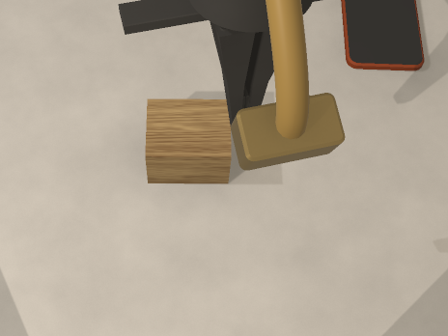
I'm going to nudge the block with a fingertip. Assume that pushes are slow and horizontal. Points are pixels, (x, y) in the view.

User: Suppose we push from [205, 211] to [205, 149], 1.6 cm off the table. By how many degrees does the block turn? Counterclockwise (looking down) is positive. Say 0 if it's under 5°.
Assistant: 29
